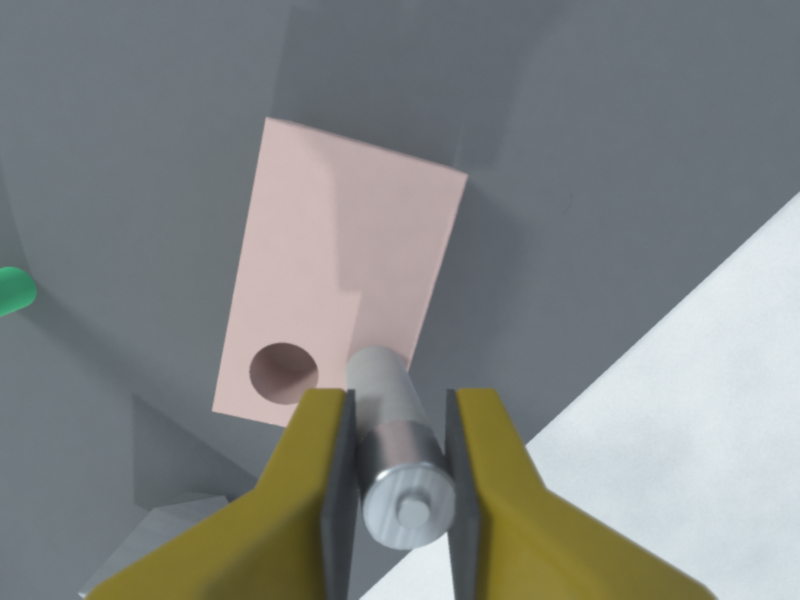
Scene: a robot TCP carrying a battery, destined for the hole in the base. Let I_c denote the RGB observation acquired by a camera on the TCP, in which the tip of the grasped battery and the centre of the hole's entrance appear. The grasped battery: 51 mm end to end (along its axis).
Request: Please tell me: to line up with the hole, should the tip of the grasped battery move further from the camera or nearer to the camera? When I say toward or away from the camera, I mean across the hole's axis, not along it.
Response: further
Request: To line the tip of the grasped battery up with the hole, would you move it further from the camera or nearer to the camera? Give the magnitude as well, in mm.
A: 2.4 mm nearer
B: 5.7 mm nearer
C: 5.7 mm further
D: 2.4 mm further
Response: C
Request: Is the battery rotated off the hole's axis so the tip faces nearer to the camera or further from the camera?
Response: further
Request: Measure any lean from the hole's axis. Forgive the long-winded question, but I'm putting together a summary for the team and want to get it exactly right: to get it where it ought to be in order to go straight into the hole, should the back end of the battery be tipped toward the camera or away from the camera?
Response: Away
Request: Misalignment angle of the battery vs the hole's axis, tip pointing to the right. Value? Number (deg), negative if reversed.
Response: -6
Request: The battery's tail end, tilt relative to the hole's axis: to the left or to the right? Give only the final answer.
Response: right
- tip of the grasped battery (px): (375, 373)
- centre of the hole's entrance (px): (284, 374)
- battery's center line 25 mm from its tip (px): (389, 423)
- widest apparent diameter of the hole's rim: 70 px
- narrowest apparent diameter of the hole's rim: 61 px
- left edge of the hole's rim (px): (249, 367)
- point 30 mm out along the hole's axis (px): (252, 449)
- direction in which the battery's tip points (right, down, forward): [-0.16, -0.24, 0.96]
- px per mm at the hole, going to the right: 4.3
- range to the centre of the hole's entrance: 12.4 cm
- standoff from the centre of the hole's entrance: 1.0 mm
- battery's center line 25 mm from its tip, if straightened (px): (372, 432)
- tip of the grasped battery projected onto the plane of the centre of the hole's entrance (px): (375, 371)
